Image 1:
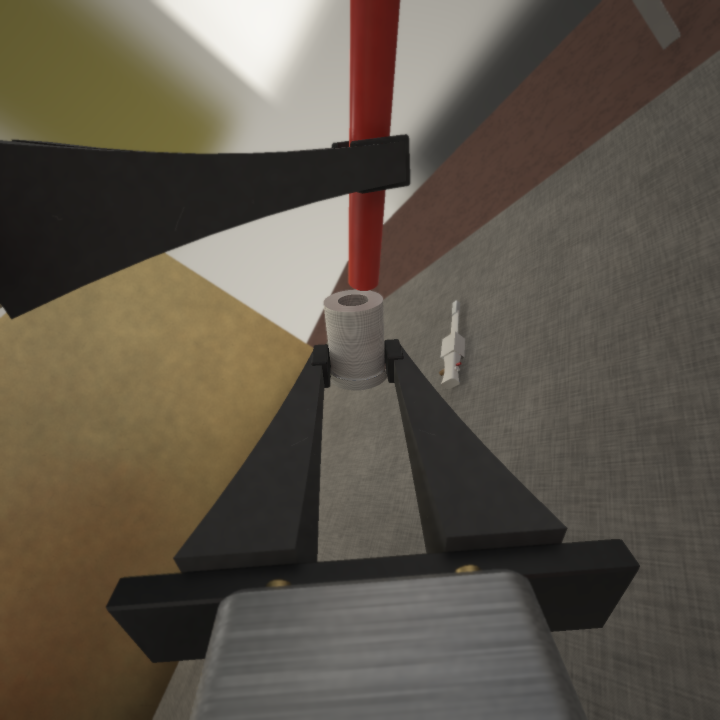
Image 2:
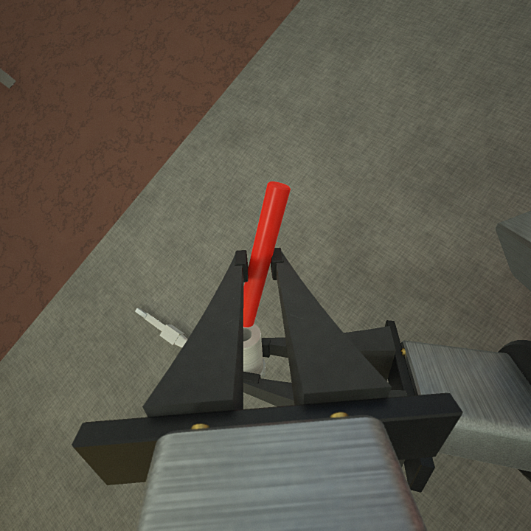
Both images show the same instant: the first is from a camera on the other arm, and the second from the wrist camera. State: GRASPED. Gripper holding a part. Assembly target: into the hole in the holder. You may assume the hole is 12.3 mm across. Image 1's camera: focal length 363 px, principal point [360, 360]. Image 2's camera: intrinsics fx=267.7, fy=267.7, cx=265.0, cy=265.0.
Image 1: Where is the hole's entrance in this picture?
[353, 300]
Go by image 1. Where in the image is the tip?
[363, 283]
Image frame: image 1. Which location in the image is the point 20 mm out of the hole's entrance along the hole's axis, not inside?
[349, 248]
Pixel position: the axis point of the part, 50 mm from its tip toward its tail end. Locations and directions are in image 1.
[369, 134]
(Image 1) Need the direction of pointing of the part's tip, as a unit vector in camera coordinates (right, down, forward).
[-0.03, 0.70, 0.72]
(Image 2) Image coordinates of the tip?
[244, 322]
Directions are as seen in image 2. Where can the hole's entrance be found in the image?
[242, 334]
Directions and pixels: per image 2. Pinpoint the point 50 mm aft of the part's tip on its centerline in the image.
[262, 253]
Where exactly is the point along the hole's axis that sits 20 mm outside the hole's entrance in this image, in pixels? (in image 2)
[239, 309]
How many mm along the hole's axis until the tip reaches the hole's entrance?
6.8 mm
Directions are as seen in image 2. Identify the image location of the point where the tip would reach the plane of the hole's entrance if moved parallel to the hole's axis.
[245, 330]
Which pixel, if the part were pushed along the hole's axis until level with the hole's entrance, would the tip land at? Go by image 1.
[364, 300]
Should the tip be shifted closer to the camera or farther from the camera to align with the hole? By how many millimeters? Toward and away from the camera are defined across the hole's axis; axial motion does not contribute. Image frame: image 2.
closer, 3.7 mm
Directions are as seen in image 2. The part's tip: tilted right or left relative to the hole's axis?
left
